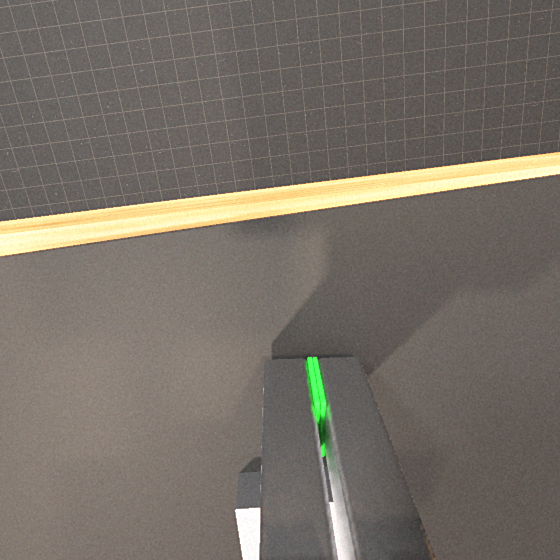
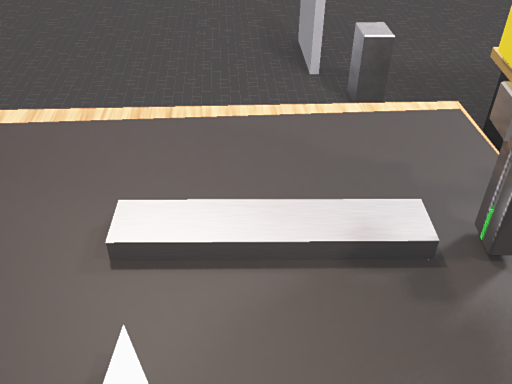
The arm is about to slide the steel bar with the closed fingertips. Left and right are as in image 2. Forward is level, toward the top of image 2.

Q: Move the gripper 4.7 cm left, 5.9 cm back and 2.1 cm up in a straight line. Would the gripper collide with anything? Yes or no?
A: No
